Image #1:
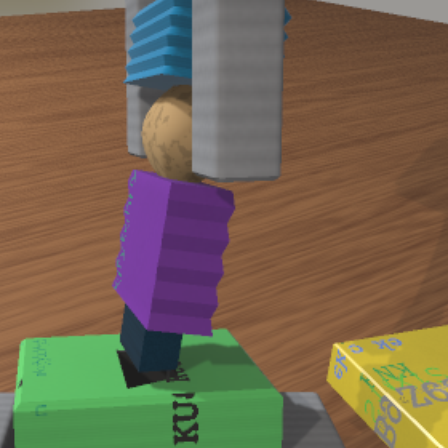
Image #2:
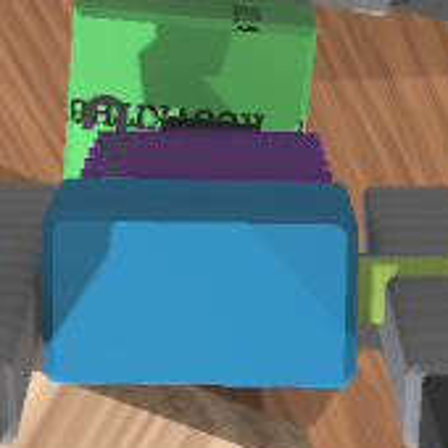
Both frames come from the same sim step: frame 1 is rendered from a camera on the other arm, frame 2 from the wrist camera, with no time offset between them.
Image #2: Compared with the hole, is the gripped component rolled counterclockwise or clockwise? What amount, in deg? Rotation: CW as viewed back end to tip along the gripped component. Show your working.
Across its tip, its midline runs from x=154, y=150 to x=263, y=151
Matched to the hole, that would run from x=154, y=146 to x=263, y=156
So it's rolled about 5° counterclockwise
So: 5 deg counterclockwise
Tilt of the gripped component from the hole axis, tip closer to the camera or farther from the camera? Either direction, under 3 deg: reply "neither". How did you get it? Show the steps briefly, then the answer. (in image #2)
If it were straight, the gripped component would be seen about 25° from end-on
It's seen about 15° from end-on
Its back end leans 25 - 15 = 10° closer to the camera, so its tip points farther from the camera
So: Farther
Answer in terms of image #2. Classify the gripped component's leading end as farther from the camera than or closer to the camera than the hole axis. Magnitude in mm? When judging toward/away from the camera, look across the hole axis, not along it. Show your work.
Image #2: tip at x=209, y=151, hole at x=206, y=147
Image #1: tip at x=148, y=358, hole at x=147, y=366
Let g be the gap along the axis, d the offset away from image #2's camera, and s the offset to the right in image #2
s ≈ 0.3 mm
In image #2 it looks 0.4 mm out along the axis: 0.42 g + 0.91 d = 0.4
In image #1 it looks 1.1 mm out along the axis: 0.94 g - 0.07 d - 0.33 s = 1.1
Solving: g = 1.3 mm, d = -0.1 mm
So: 0.1 mm closer
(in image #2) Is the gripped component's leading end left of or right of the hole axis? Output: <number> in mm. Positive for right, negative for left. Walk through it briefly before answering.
Tip at x=209, y=151, hole at x=206, y=147
Gap along the axis ≈ 1.3 mm
Pushed straight in, it lands at x=209, y=146
Its miss has a component of 2.6 px right
Scale that way ≈ 8.29 px/mm
Offset = 2.6 / 8.29 = 0.3 mm
So: +0.3
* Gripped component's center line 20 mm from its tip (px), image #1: x=171, y=219
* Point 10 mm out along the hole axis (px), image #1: x=146, y=298
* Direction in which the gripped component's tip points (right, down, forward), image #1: [-0.15, 0.98, 0.15]
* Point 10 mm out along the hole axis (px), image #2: x=205, y=185
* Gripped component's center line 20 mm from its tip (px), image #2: x=205, y=201
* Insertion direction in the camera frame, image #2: [0.01, -0.31, 0.95]
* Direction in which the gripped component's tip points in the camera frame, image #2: [0.02, -0.14, 0.99]
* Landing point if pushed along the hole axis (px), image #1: x=148, y=367
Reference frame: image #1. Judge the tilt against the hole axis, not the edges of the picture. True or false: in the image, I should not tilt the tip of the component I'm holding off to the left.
True
